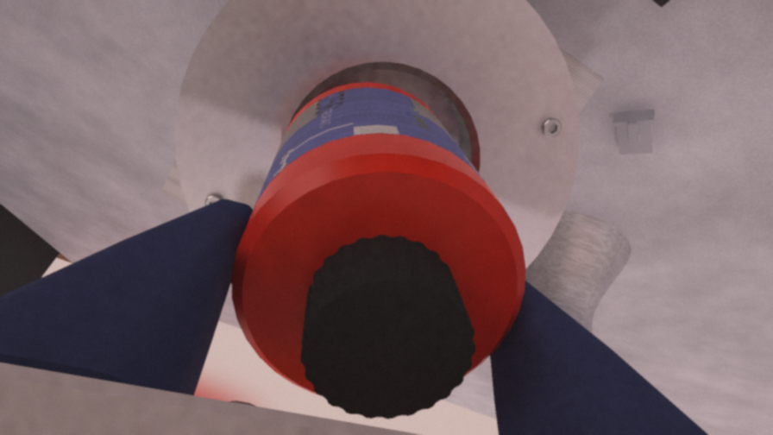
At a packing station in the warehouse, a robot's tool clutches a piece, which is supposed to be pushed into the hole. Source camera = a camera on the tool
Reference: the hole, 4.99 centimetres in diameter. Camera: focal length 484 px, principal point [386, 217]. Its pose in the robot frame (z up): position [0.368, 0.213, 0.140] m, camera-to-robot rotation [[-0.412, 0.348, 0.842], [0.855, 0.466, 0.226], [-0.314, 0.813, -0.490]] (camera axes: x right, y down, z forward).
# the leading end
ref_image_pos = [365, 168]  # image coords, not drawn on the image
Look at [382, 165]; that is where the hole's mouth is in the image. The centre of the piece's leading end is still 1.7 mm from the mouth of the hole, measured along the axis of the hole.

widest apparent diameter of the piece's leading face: 156 px
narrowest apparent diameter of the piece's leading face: 148 px
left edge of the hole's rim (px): [290, 171]
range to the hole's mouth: 13.3 cm
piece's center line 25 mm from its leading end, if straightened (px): [366, 200]
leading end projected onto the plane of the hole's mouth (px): [365, 166]
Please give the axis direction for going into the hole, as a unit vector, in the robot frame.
[0.67, 0.00, -0.74]
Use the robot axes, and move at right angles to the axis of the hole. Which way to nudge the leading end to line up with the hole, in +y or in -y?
+y
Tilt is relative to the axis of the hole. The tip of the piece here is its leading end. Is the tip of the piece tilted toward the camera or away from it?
toward
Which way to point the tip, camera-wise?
Away from the camera.
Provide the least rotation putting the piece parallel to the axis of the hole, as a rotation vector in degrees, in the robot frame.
[3, -2, 2]
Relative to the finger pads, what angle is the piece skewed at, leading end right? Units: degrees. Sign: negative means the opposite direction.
0
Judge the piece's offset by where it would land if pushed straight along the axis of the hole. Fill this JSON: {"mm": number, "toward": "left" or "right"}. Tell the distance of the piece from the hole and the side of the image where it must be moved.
{"mm": 4.5, "toward": "right"}
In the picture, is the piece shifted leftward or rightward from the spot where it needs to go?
It's shifted leftward.
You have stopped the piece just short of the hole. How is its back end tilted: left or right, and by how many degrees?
Right, 2°
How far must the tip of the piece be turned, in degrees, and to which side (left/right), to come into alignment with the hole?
2 degrees, right
